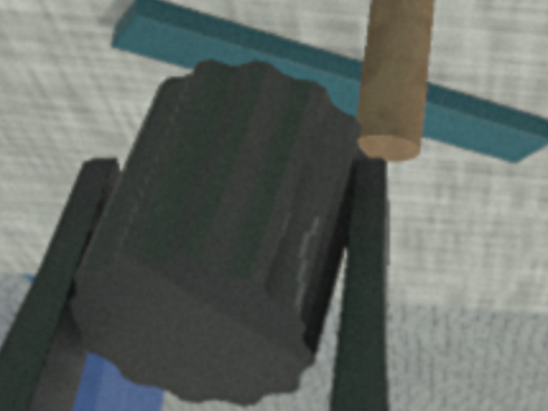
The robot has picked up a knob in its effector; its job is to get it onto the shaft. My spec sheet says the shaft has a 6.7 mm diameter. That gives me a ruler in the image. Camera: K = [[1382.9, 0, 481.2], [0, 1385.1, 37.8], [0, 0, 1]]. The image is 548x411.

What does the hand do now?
Tilt the knob's tail end 7° right and 18° away from the camera, pivoting on its leading end. Move the knob 0.0122 m right and 0.0070 m away from the camera. Then guide it straight on.
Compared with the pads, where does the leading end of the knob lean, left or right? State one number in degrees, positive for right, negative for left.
8
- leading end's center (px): (258, 139)
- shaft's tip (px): (386, 148)
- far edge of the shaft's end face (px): (383, 161)
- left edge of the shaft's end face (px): (353, 144)
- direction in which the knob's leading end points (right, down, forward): [0.14, -0.68, 0.72]
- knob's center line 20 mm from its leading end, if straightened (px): (224, 353)
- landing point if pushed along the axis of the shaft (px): (264, 104)
